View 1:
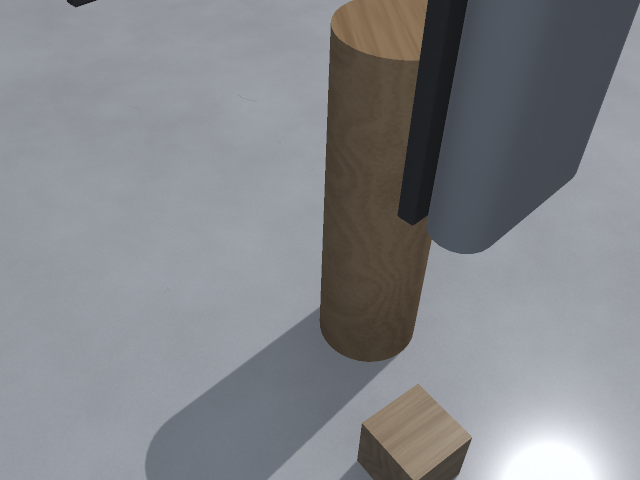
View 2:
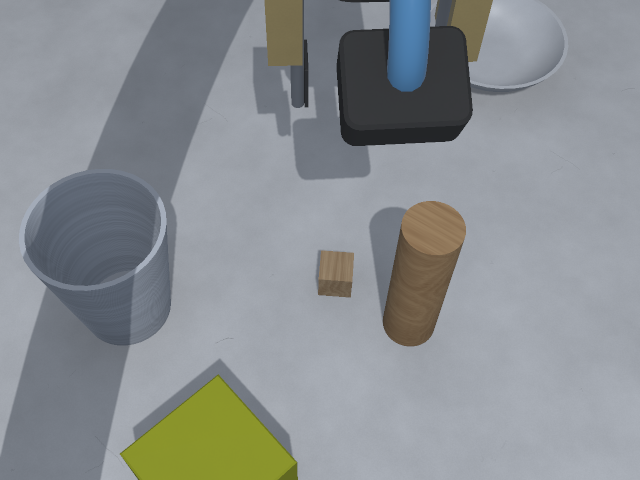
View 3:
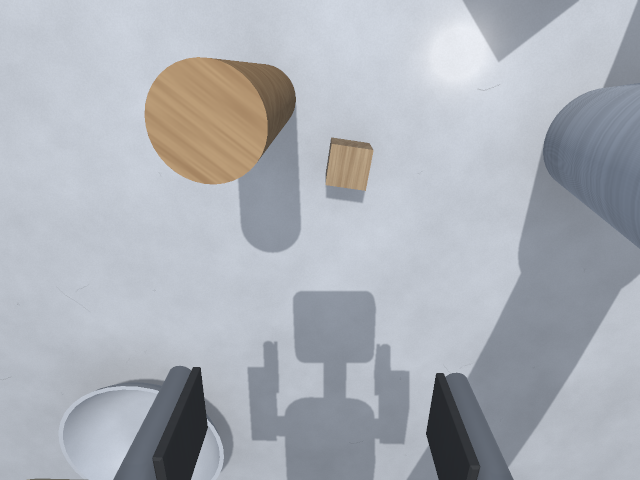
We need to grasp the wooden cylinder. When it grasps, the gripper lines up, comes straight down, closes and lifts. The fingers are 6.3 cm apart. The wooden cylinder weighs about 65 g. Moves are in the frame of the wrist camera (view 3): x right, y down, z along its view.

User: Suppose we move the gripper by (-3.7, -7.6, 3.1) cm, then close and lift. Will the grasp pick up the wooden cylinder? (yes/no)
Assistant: yes

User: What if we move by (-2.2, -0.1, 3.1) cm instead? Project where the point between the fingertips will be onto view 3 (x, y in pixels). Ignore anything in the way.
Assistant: (255, 364)
